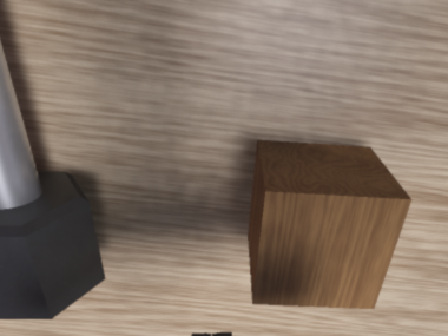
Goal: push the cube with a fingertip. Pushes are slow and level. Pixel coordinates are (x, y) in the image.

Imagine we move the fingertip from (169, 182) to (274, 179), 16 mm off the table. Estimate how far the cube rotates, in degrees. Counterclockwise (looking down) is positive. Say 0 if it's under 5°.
-21
